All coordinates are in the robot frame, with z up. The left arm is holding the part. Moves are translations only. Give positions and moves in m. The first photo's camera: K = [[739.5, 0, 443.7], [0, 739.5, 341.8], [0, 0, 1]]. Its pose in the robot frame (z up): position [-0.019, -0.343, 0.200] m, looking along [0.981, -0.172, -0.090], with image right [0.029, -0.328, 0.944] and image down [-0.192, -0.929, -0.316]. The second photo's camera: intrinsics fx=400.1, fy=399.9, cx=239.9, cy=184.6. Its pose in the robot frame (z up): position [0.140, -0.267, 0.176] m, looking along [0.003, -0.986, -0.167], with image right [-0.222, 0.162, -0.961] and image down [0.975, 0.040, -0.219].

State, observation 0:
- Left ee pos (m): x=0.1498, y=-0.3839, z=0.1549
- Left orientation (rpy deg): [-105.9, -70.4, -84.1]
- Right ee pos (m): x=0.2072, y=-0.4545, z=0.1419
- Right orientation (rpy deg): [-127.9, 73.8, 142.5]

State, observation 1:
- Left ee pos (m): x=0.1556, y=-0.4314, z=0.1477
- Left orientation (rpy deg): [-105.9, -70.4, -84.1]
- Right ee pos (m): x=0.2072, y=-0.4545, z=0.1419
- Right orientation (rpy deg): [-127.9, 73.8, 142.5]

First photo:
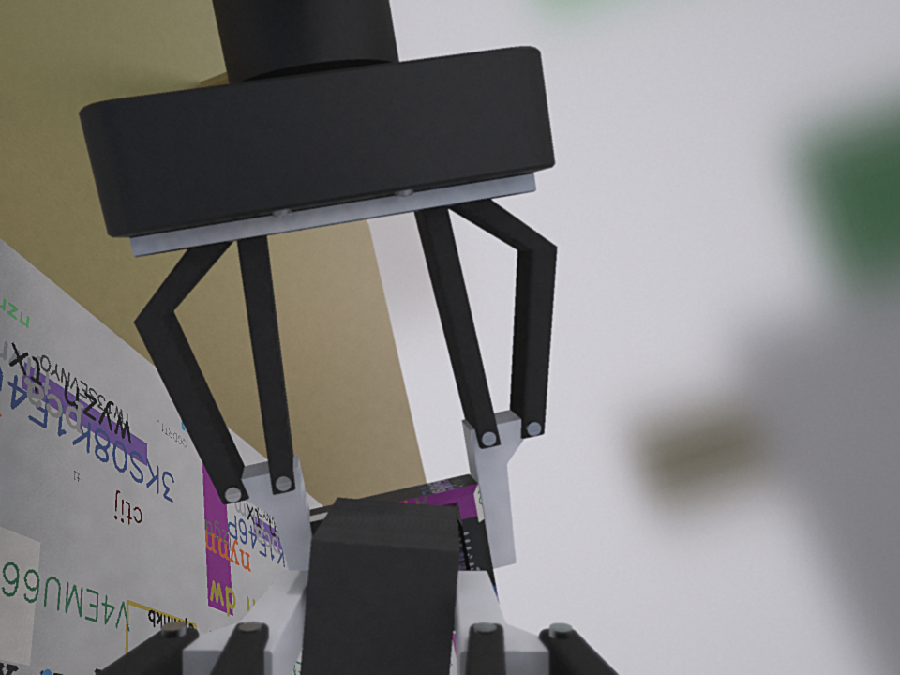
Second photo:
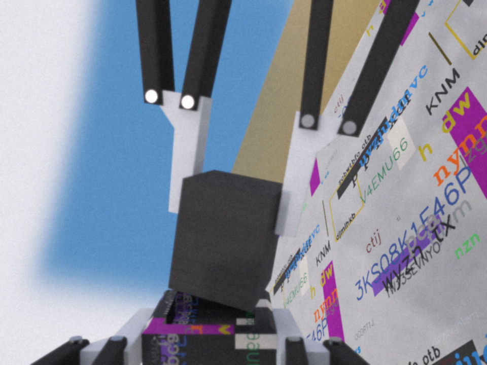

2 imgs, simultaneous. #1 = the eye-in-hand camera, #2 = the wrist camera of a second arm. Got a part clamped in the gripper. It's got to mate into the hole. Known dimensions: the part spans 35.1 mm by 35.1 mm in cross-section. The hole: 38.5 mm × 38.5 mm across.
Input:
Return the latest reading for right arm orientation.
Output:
[-127.9, 73.8, 142.5]
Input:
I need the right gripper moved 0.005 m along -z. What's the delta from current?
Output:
x=0.0000, y=0.0000, z=-0.0050
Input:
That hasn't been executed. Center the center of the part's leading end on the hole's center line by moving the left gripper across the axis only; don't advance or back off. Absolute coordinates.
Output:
x=0.1558, y=-0.4430, z=0.1513
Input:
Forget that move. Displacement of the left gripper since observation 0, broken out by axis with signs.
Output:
x=0.0058, y=-0.0475, z=-0.0072
